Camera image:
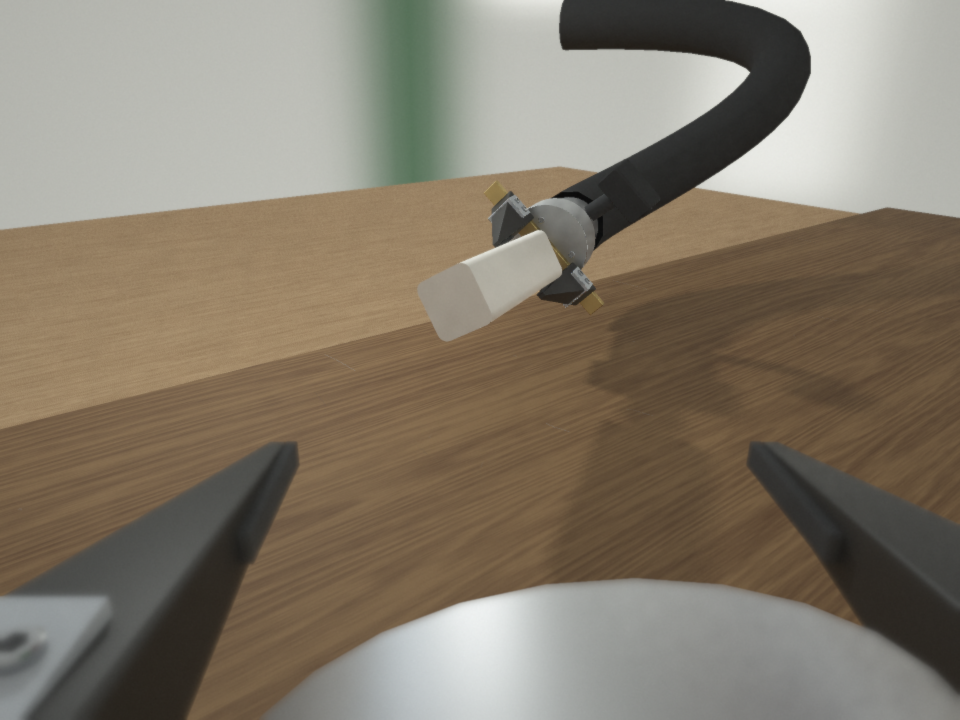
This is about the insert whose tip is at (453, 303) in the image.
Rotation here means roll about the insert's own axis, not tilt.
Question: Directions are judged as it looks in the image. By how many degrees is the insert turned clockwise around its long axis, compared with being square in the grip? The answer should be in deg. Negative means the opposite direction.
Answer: 15
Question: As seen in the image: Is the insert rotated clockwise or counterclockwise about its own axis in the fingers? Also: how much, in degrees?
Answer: 15° clockwise
